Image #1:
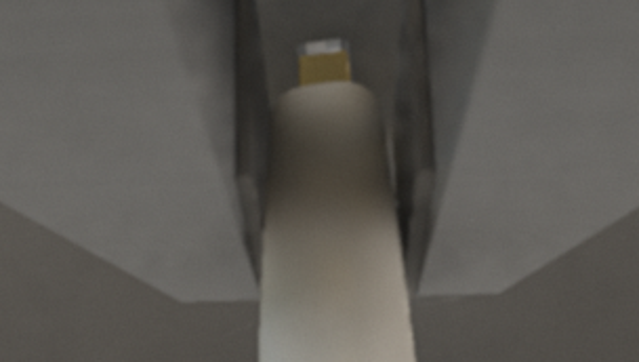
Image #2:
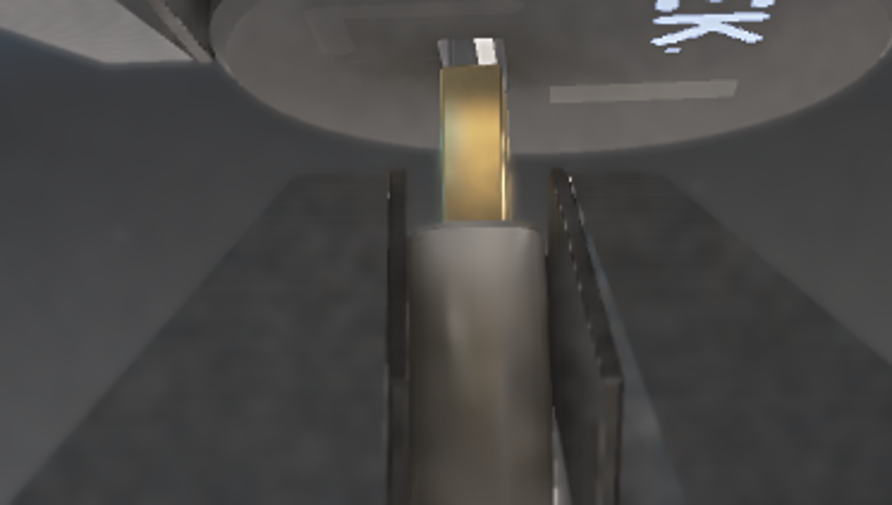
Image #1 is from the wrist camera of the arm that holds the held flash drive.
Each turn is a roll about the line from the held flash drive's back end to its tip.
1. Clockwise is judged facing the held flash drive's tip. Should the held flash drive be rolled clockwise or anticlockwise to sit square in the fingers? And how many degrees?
anticlockwise, 6°

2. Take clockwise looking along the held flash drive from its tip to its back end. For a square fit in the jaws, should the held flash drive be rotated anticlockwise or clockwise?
anticlockwise
